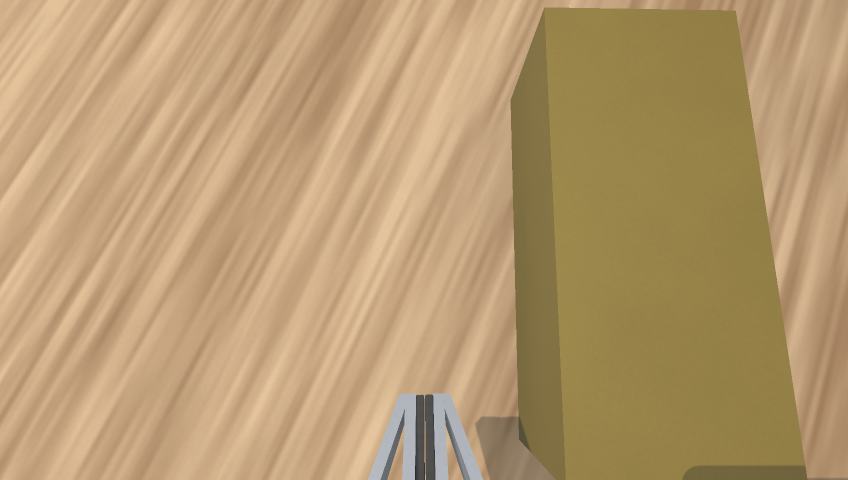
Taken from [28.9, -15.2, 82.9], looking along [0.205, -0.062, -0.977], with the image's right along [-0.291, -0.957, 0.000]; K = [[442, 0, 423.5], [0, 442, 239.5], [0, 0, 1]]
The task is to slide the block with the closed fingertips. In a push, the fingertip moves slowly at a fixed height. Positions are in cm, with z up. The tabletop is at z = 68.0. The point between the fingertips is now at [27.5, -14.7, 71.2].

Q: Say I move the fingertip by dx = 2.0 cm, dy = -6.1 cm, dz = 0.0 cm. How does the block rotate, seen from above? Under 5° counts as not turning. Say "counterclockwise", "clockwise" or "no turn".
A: counterclockwise

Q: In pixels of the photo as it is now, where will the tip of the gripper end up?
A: [620, 253]

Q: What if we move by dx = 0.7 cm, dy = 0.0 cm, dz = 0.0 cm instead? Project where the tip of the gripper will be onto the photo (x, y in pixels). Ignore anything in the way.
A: [416, 371]

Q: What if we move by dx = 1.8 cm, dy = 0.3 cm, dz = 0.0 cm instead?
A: [392, 331]
